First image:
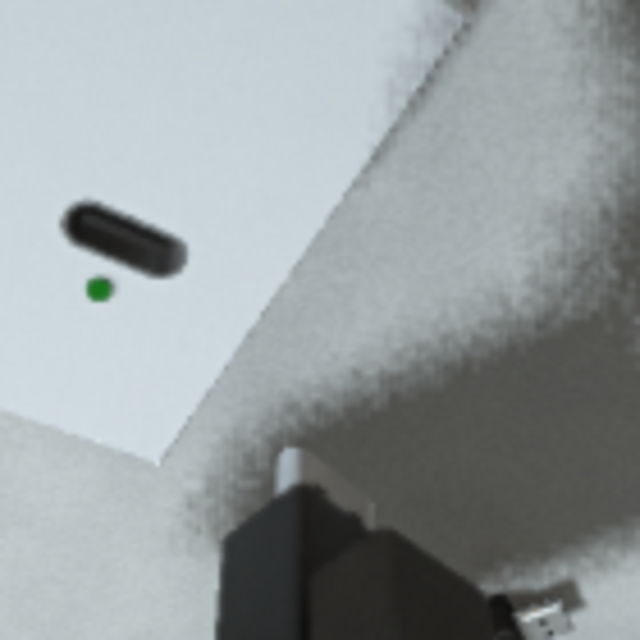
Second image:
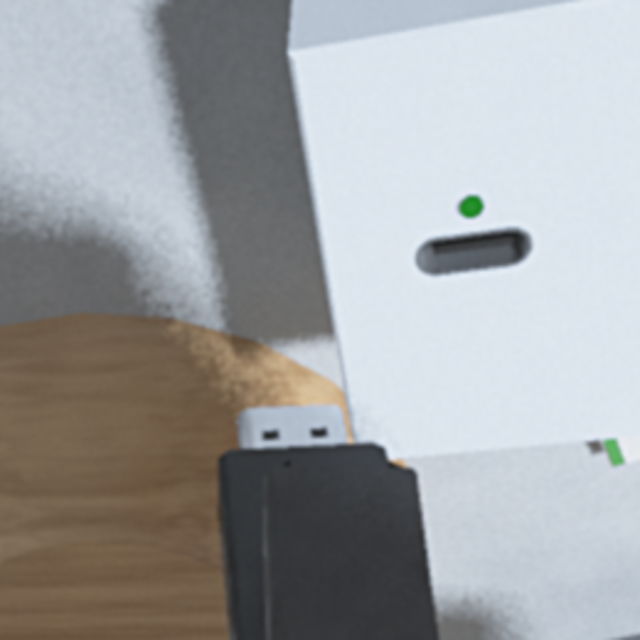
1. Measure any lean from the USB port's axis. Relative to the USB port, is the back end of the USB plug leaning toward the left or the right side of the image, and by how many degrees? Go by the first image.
Toward the left side, 7.3 degrees
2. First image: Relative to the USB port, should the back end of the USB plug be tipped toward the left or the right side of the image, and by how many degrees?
Toward the right side, 7.3 degrees
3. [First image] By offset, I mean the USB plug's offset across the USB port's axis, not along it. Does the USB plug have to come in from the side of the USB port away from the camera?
Yes
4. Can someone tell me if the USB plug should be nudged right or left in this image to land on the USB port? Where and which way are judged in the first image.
It should be nudged left.
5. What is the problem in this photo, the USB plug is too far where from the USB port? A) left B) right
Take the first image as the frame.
B
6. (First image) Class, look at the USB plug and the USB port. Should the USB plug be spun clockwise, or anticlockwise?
anticlockwise
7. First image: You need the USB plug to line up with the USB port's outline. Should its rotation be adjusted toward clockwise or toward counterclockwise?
It should be adjusted toward counterclockwise.
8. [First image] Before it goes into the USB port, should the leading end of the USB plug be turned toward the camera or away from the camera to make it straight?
toward
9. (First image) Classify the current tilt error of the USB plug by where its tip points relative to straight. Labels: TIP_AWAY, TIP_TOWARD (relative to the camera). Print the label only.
TIP_AWAY
